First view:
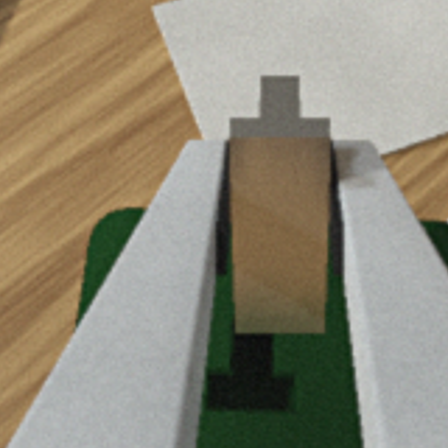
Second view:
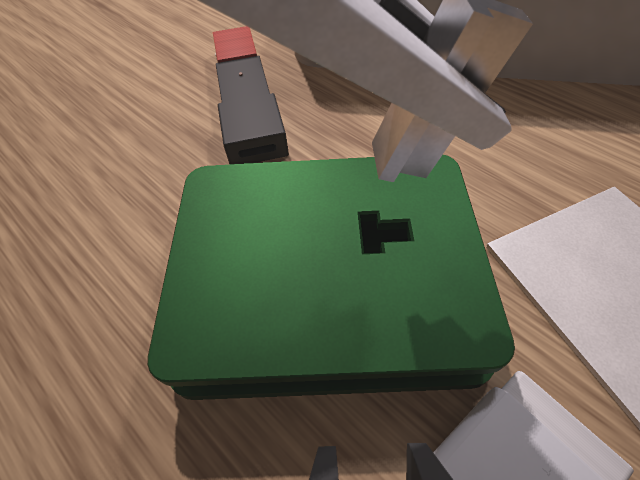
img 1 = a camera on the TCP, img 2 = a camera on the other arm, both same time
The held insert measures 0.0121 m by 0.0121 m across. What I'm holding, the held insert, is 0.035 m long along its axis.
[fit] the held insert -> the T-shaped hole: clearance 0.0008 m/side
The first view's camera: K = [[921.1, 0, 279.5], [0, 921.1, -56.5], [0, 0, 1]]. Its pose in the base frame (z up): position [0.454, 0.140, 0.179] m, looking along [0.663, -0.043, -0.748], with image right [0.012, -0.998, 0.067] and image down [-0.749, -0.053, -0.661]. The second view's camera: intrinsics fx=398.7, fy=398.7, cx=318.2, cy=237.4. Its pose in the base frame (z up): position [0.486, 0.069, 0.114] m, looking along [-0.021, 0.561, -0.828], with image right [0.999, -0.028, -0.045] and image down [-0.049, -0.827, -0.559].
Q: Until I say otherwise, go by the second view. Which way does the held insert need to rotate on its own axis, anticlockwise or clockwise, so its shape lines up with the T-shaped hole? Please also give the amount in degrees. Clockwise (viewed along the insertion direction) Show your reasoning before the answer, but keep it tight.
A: Across its lower end, its midline runs from x=374, y=160 to x=423, y=170
Matched to the T-shaped hole, that would run from x=374, y=160 to x=423, y=170
So it's rolled about 0°
Answer: 0°
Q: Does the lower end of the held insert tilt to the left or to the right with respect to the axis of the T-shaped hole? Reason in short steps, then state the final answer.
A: Lower end at x=399, y=165
30 mm back along its center line: x=478, y=34
If it were straight, that would be at x=422, y=34
The difference has a component of 57.2 px to the right
At about 6.24 px/mm, that's 57.2 / 6.24 = 9.2 mm
Its rear end leans asin(9.2 / 30) = 18° that way, so its lower end points to the left
Answer: Left
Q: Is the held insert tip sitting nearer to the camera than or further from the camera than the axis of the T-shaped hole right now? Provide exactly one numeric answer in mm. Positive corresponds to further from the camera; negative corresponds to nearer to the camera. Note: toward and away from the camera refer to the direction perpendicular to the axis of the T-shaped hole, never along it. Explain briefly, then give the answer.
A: The second view: lower end at x=399, y=165, T-shaped hole at x=385, y=230
The first view: lower end at x=279, y=297, T-shaped hole at x=254, y=362
Let g be the gap along the axis, d the offset away from the second view's camera, and s the offset to the right in the second view
s ≈ 0.7 mm
In the second view it looks 15.0 mm out along the axis: 0.58 g + 0.81 d = 15.0
In the first view it looks 2.3 mm across the axis (right is positive): -0.99 d + 0.14 s = 2.3
Solving: g = 29.0 mm, d = -2.2 mm
Answer: -2.2
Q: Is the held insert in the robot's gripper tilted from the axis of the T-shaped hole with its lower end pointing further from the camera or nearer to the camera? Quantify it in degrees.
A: 9° nearer
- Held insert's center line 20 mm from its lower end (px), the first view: x=279, y=192
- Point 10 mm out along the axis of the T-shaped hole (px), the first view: x=257, y=342
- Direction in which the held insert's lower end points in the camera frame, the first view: [0.00, 0.87, 0.48]
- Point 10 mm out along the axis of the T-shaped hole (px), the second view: x=389, y=209
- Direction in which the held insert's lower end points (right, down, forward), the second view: [-0.29, 0.60, 0.75]
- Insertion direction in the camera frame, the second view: [0.04, 0.56, 0.83]
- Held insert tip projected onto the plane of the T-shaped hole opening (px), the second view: x=387, y=237
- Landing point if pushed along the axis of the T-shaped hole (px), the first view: x=268, y=362
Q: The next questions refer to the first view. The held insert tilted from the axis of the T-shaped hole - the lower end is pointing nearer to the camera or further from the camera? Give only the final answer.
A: Nearer
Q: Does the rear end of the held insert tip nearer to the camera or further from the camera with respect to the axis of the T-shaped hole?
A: Further
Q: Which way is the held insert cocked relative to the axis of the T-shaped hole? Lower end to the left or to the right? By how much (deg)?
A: 7° right
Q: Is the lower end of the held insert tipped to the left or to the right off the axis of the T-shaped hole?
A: Right
